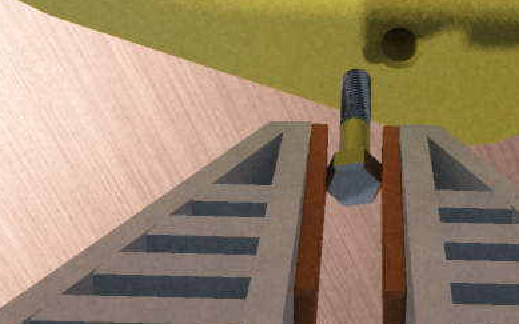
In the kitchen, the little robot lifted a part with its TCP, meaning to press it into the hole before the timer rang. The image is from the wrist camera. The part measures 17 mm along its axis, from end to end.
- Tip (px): (356, 79)
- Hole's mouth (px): (399, 47)
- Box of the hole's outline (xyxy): [380, 29, 418, 64]
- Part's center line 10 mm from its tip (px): (354, 140)
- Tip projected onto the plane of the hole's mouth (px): (356, 65)
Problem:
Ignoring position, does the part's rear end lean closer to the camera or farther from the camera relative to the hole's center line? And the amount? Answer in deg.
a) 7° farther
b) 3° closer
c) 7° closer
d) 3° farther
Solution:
a
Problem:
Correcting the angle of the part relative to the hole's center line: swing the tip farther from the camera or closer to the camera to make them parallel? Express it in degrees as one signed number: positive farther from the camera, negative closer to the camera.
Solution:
7
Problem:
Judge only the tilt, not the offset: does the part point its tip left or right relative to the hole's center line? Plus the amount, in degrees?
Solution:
0°
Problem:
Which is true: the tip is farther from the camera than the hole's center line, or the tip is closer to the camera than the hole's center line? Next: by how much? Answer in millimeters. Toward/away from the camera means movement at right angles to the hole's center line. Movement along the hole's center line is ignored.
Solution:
2.1 mm farther
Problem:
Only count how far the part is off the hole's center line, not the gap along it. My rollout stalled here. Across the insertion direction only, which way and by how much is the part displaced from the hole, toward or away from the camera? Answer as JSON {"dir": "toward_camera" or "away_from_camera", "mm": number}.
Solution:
{"dir": "away_from_camera", "mm": 2.1}
